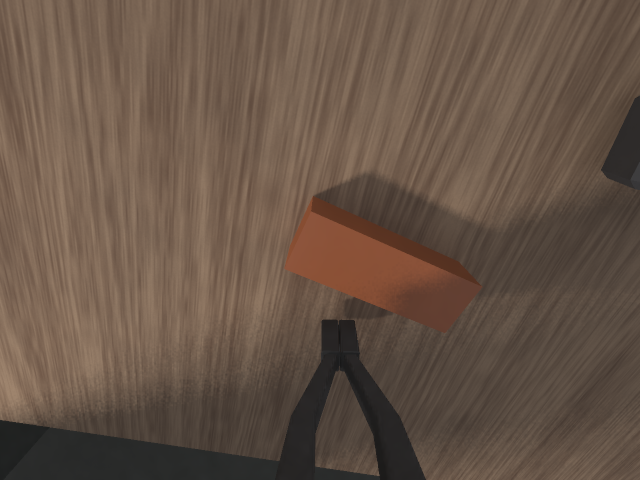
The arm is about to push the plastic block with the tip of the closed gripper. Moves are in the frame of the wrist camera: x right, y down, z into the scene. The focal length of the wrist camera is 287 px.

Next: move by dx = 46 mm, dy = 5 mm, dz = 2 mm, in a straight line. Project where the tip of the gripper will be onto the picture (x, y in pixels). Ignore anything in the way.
[421, 336]

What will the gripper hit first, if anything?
Nothing
